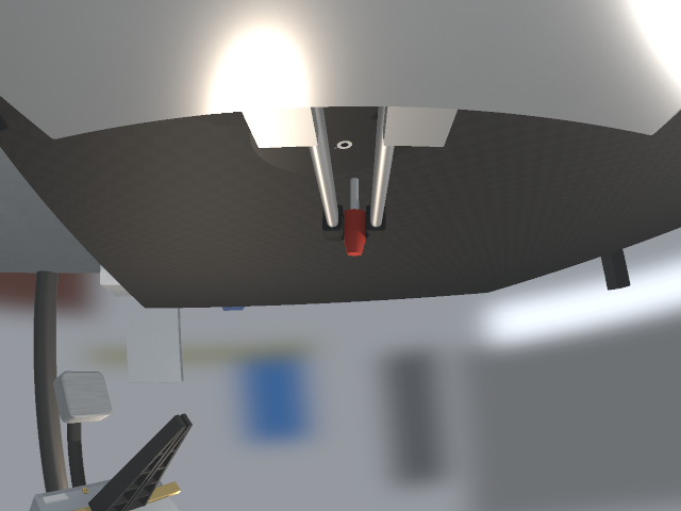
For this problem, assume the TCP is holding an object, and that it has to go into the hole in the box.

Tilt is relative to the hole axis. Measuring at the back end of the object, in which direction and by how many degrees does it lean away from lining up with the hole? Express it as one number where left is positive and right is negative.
+6°
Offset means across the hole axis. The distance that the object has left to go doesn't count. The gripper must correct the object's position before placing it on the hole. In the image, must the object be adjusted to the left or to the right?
To the left
